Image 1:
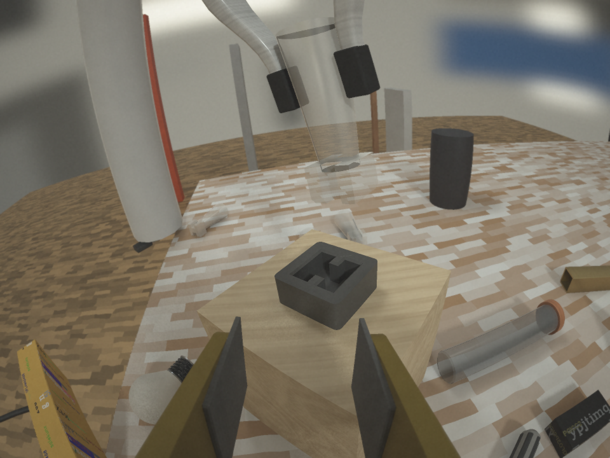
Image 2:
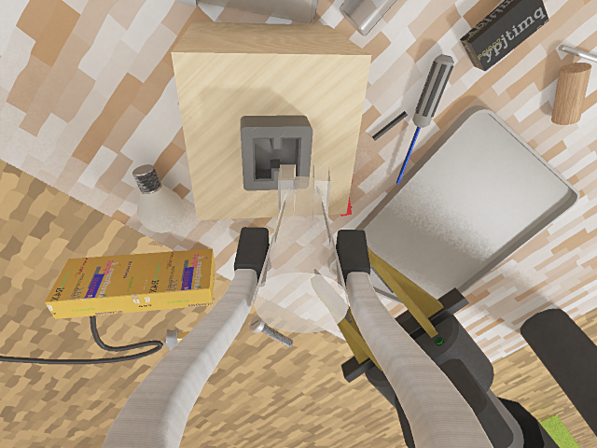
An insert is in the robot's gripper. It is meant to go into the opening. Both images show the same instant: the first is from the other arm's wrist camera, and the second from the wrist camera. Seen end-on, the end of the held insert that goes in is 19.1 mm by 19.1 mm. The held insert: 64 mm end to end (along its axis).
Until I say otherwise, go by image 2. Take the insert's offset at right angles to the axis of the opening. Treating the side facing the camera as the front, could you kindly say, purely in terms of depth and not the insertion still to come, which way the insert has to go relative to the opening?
Toward the back
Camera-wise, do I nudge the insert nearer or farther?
farther
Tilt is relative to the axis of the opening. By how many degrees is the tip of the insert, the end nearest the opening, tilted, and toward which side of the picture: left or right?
9° to the right
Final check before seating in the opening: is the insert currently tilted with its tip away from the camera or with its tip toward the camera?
It is tilted with its tip 3° away from the camera.
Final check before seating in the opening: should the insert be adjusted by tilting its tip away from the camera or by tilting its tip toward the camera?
It should be adjusted by tilting its tip 3° toward the camera.
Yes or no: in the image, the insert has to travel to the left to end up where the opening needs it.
Yes
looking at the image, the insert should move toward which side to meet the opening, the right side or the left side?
the left side
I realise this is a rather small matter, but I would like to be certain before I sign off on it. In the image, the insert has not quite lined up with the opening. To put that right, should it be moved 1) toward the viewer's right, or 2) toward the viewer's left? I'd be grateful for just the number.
2
